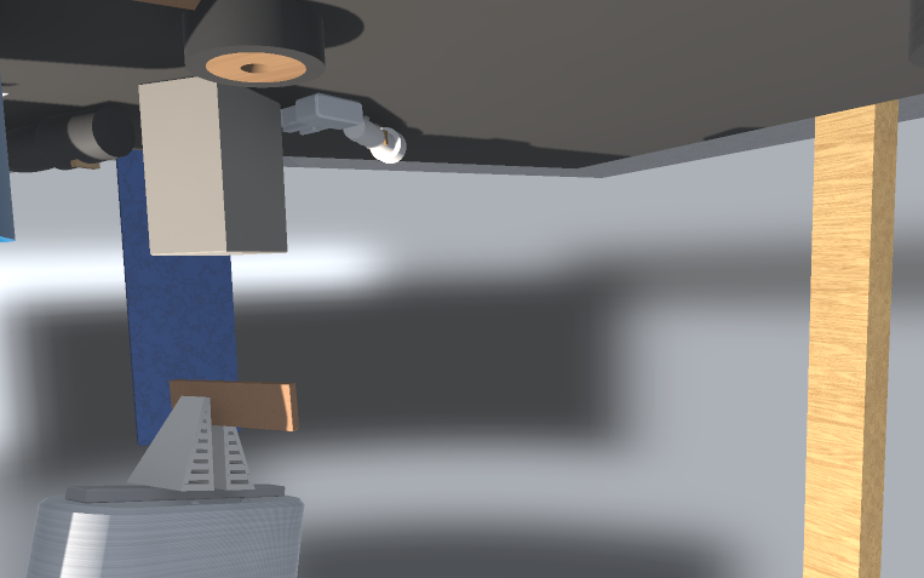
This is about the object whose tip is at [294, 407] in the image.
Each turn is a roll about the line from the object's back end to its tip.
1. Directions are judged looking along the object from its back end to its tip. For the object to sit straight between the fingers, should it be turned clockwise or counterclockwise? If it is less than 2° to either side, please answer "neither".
Counterclockwise

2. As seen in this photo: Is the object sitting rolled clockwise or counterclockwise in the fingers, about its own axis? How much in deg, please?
17° counterclockwise
